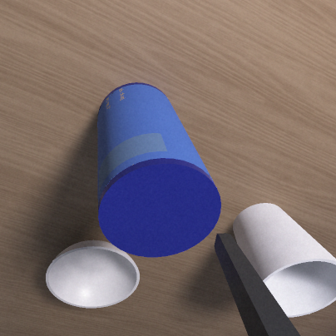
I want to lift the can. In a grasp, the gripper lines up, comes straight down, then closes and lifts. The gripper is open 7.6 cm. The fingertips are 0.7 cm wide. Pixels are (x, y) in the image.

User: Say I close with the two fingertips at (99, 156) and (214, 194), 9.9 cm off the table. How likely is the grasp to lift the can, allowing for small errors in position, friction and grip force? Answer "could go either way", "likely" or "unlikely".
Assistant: likely
